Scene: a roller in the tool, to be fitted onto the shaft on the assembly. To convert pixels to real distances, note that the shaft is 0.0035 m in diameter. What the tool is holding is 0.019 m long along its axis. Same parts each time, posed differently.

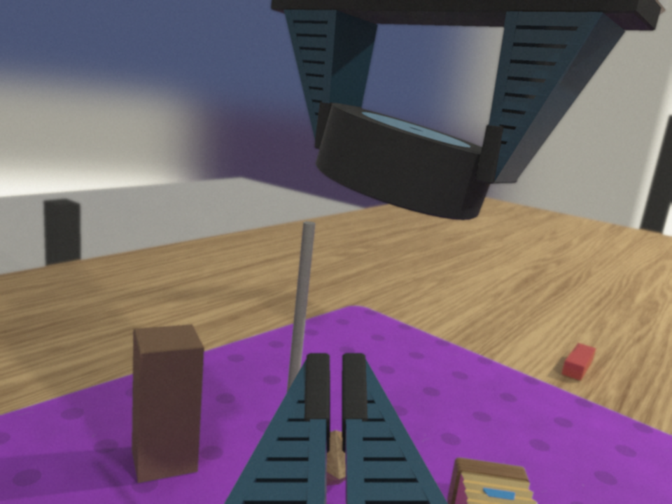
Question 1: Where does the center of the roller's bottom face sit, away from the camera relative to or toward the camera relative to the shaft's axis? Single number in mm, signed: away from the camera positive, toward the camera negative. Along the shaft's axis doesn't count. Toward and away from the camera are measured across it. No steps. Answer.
18.1
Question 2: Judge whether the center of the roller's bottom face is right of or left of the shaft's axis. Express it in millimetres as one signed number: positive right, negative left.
24.3
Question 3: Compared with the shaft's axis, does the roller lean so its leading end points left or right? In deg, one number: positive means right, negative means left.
-10

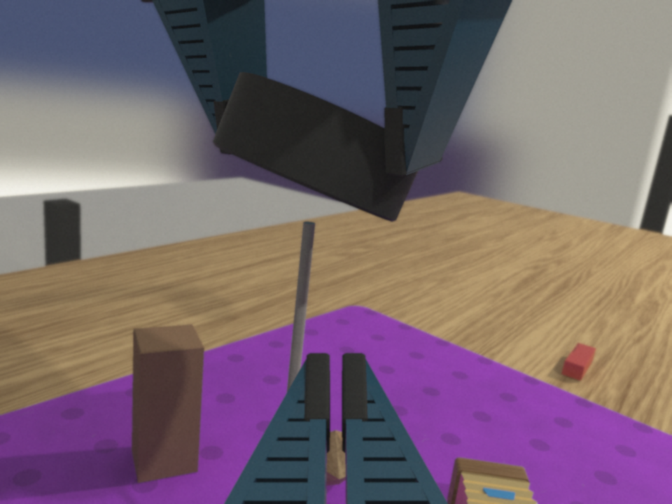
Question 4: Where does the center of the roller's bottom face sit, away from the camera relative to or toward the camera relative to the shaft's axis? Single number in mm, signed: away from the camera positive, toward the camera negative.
-7.2
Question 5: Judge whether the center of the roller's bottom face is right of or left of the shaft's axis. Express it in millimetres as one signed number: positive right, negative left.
-2.2
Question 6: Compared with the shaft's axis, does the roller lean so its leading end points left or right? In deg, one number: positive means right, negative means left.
-17

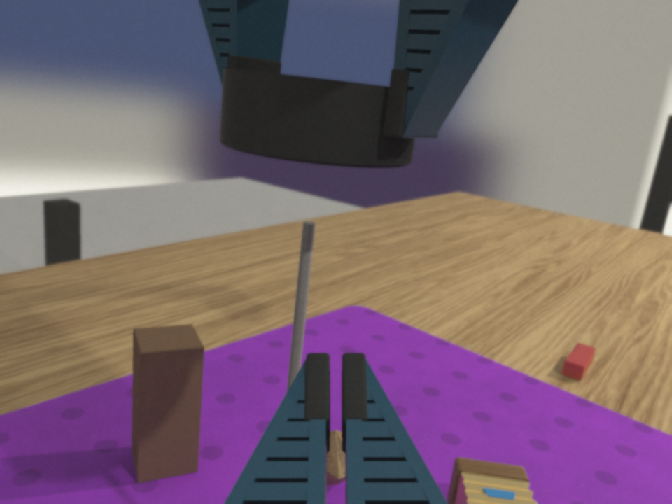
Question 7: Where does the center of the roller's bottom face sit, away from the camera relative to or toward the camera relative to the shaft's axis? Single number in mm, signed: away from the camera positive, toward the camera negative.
0.0
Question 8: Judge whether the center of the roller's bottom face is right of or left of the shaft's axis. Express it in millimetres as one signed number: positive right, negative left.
0.0
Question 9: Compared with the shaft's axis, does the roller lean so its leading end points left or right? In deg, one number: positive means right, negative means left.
0

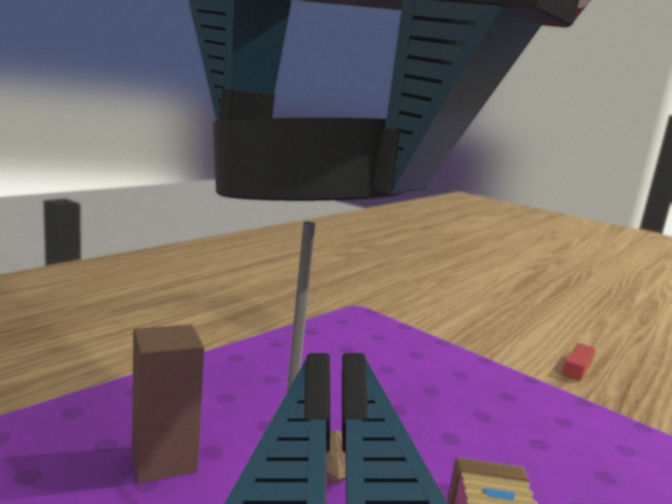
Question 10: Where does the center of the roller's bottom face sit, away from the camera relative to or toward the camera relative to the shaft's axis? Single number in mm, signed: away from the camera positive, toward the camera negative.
-1.3
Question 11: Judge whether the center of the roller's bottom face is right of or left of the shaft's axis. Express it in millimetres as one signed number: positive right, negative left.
-0.1
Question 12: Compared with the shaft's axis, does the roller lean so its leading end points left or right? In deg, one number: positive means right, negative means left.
7
